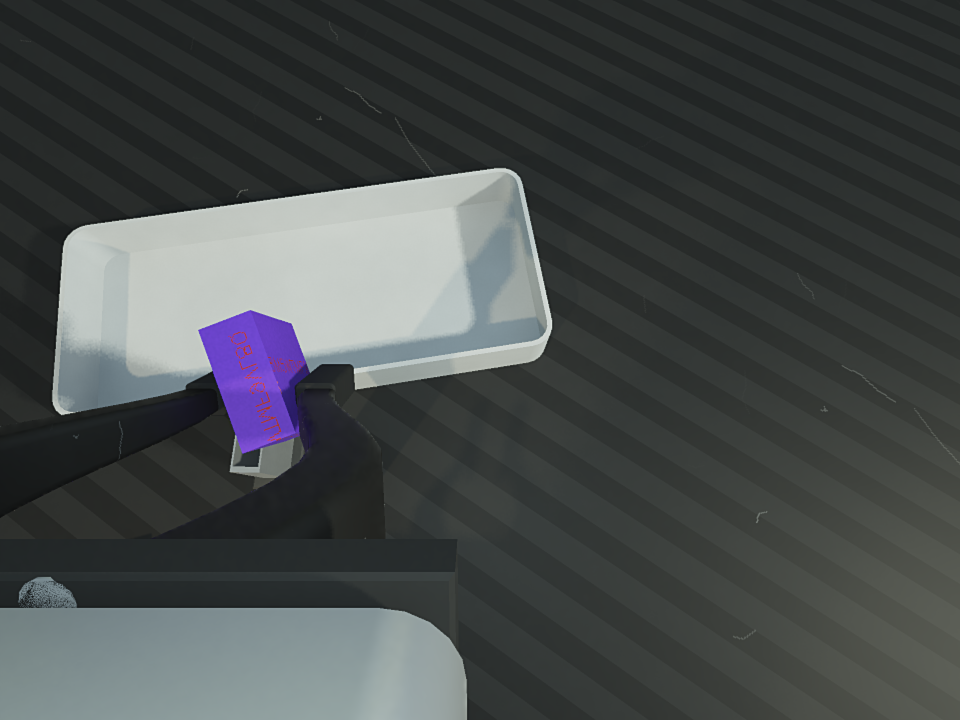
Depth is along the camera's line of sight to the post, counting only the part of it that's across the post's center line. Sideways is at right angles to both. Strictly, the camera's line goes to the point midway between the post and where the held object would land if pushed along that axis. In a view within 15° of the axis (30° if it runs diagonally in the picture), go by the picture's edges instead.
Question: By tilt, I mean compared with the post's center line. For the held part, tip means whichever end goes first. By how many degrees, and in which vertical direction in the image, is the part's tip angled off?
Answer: 12° up

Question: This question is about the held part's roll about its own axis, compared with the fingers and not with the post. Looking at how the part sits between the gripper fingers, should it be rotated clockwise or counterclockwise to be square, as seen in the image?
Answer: Clockwise

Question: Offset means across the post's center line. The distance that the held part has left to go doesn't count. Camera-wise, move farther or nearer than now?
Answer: Farther

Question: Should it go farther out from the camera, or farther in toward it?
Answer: Farther out from the camera, 6.0 mm.

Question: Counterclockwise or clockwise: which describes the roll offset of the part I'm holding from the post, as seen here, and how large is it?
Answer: Counterclockwise, 22°.

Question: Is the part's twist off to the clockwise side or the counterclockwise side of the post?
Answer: counterclockwise

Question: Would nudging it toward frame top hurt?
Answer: Yes
